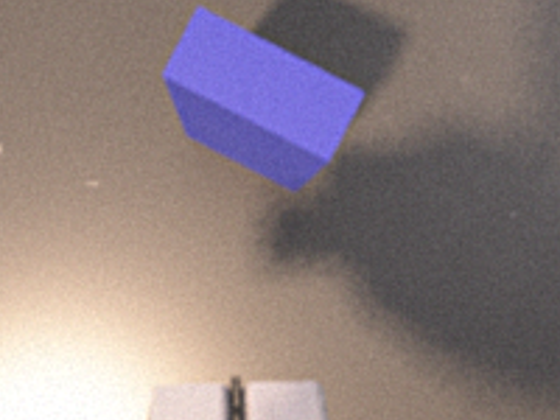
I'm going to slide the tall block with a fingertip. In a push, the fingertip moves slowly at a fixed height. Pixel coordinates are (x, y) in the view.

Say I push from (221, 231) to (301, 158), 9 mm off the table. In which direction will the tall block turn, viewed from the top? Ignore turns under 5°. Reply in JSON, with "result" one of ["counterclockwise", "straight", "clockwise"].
{"result": "counterclockwise"}
